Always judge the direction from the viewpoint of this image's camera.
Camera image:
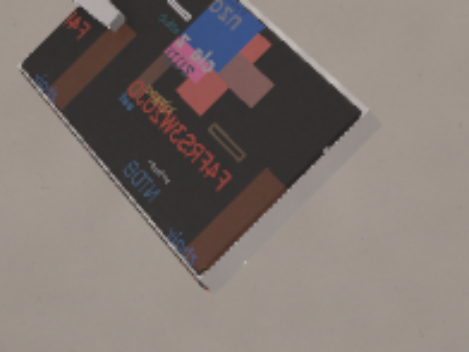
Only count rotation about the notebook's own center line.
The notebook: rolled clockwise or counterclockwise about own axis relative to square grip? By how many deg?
clockwise, 4.9°
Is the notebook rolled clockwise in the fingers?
yes
